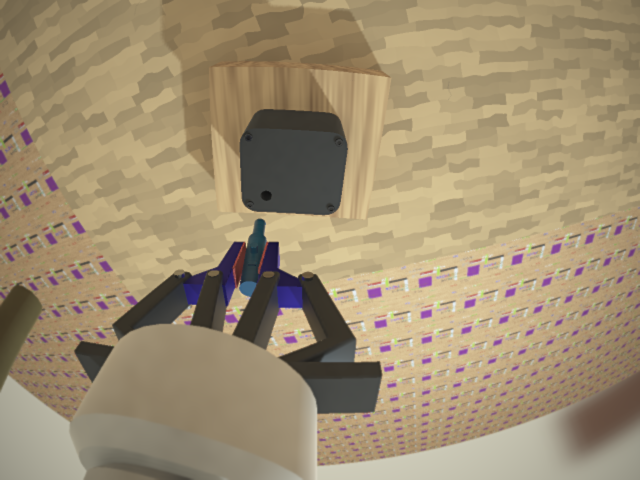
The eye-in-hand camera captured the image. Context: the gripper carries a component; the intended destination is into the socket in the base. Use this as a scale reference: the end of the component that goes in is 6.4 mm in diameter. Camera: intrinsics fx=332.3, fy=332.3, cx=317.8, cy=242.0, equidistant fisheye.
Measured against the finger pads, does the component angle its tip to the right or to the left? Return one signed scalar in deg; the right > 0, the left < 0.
-3
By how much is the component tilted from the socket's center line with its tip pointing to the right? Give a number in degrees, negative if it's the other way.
-2
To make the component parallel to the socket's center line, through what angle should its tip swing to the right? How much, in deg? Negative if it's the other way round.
+2
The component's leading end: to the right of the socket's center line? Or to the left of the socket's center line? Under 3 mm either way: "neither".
neither
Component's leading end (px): (260, 223)
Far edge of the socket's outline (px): (265, 200)
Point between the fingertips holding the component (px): (256, 251)
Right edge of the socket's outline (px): (272, 197)
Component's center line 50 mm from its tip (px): (250, 288)
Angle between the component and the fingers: 11°
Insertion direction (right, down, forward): [-0.02, -0.61, 0.79]
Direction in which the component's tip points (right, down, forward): [-0.05, -0.61, 0.79]
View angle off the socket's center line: 30°
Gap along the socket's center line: 28.8 mm
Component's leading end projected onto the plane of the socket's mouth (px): (265, 196)
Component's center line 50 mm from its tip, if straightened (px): (246, 288)
